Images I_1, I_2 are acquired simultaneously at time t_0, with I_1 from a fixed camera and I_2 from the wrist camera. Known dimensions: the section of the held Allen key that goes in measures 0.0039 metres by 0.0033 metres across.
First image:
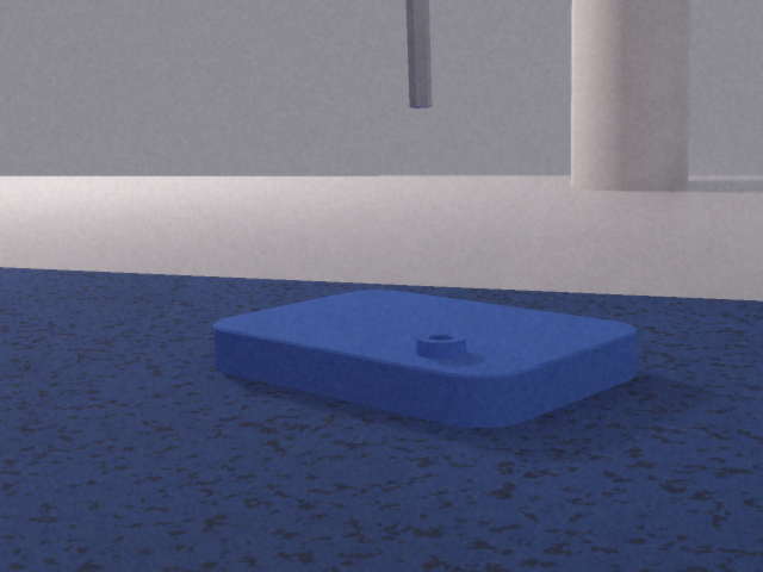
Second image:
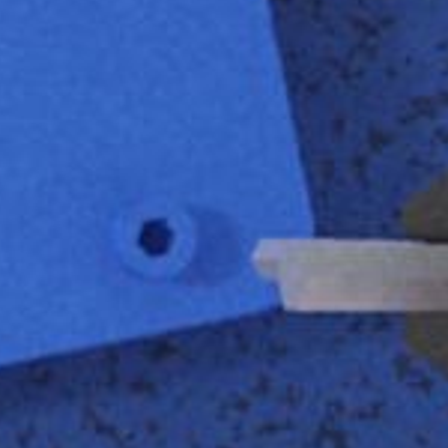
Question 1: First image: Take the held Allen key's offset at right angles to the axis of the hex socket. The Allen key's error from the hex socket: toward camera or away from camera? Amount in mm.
Toward camera, 1 mm.
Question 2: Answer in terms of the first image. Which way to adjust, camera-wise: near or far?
Far.
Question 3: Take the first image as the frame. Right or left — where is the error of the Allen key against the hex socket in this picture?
Left
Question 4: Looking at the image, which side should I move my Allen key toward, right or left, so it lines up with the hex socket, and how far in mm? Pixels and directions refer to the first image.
Right, 3 mm
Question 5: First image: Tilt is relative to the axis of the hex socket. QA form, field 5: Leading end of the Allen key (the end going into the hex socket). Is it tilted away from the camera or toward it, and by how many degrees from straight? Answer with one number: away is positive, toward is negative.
2°
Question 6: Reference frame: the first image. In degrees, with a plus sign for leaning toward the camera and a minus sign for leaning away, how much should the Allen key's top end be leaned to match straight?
-2°
